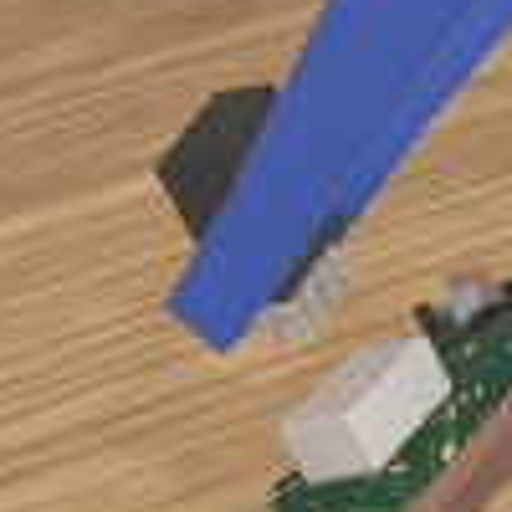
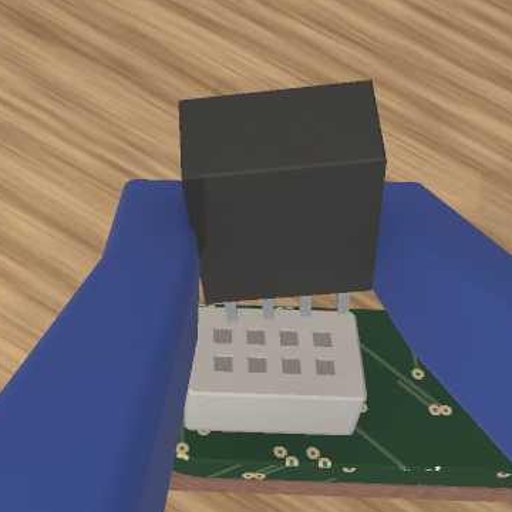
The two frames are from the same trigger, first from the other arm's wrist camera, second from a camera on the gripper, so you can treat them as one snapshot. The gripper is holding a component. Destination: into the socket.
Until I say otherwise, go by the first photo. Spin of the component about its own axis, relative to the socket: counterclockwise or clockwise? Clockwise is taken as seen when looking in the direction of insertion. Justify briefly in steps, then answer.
Across its tip, its midline runs from (298, 315) to (331, 311)
Matched to the socket, that would run from (298, 315) to (331, 312)
So it's rolled about 2° counterclockwise
=> Counterclockwise
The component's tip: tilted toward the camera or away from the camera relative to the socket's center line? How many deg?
Away, 12 degrees
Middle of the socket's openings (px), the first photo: (351, 380)
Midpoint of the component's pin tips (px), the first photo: (314, 313)
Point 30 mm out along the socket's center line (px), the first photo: (267, 221)
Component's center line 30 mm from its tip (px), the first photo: (234, 162)
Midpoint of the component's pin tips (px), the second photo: (285, 297)
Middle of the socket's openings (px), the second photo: (274, 350)
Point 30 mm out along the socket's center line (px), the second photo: (302, 217)
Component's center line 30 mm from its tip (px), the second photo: (279, 169)
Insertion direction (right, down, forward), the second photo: [-0.01, 0.64, 0.77]
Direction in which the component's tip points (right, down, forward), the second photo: [0.15, 0.52, 0.84]
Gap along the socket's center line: 12.8 mm
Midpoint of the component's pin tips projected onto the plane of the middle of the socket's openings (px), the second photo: (274, 348)
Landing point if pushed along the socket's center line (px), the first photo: (350, 380)
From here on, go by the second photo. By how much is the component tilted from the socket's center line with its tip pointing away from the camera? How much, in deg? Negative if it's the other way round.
+10
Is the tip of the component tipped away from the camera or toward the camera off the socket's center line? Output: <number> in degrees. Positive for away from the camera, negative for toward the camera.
+10
